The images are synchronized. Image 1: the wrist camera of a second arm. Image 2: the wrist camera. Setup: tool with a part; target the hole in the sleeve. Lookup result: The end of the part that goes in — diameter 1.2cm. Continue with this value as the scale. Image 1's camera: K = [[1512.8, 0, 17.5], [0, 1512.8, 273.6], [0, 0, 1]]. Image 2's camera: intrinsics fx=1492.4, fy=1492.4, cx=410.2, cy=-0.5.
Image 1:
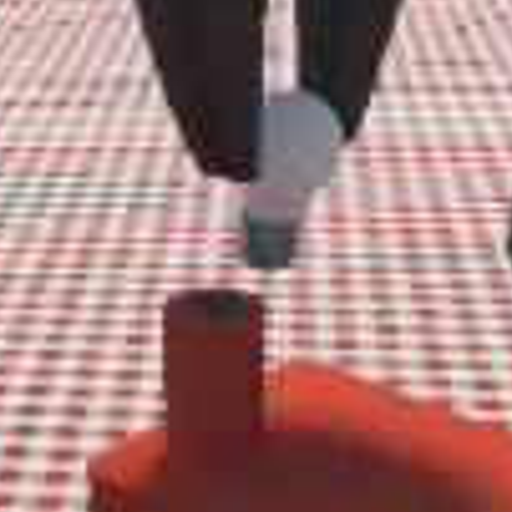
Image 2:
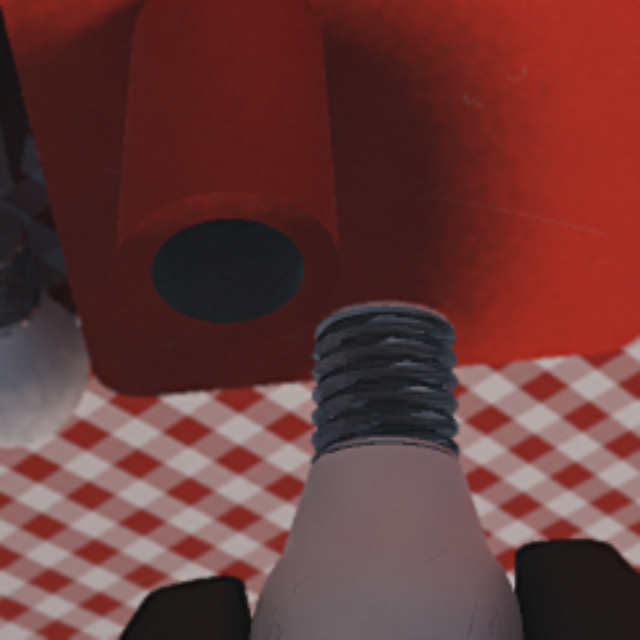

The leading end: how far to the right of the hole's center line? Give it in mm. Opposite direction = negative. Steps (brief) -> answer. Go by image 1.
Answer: Leading end at [263, 255], hole at [213, 305]
Gap along the axis ≈ 6.7 mm
Pushed straight in, it lands at [263, 288]
Its miss has a component of 49.7 px to the right
Scale that way ≈ 5.29 px/mm
Offset = 49.7 / 5.29 = 9.4 mm
Answer: 9.4

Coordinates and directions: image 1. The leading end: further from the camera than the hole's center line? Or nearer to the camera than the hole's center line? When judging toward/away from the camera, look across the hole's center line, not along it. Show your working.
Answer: Image 1: leading end at [263, 255], hole at [213, 305]
Image 2: leading end at [384, 328], hole at [228, 272]
Let g be the gap along the axis, d the offset away from image 1's camera, and s the offset to the right in image 1
s ≈ 9.4 mm
In image 1 it looks 9.5 mm out along the axis: 0.92 g + 0.39 d - 0.01 s = 9.5
In image 2 it looks 4.9 mm out along the axis: 0.74 g - 0.49 d + 0.46 s = 4.9
Solving: g = 6.7 mm, d = 8.9 mm
Answer: Further

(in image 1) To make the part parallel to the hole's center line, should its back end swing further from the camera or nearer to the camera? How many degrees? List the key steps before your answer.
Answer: If it were straight, the part would be seen about 69° from end-on
It's seen about 56° from end-on
Its back end leans 69 - 56 = 13° nearer to the camera, so its leading end points further from the camera
Answer: 13° further

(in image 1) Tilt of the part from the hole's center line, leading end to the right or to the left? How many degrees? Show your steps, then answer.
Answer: Leading end at [263, 255]
30 mm back along its center line: [291, 120]
If it were straight, that would be at [265, 104]
The difference has a component of 25.1 px to the right
At about 5.57 px/mm, that's 25.1 / 5.57 = 4.5 mm
Its back end leans asin(4.5 / 30) = 9° that way, so its leading end points to the left
Answer: 9° left
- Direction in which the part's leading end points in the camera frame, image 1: [-0.07, 0.80, 0.59]
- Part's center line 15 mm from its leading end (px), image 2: [386, 510]
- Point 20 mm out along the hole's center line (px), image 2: [228, 471]
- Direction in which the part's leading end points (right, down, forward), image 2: [-0.02, -0.80, 0.60]
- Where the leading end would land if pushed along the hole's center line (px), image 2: [378, 268]
